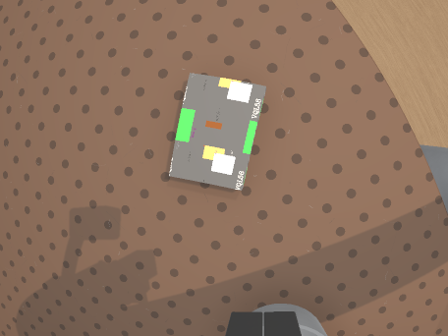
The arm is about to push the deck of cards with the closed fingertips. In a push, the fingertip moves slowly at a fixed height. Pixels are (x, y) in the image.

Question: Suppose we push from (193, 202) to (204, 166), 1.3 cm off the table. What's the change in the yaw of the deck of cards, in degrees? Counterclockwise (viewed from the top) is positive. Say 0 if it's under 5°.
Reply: 0
